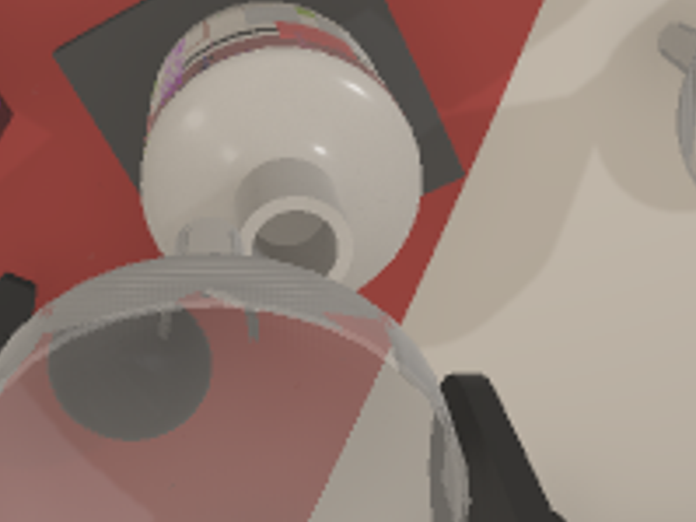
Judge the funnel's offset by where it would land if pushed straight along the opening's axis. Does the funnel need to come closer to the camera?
No.

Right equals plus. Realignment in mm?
14.9 mm

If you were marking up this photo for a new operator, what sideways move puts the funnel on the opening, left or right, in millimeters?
Right, 14.9 mm
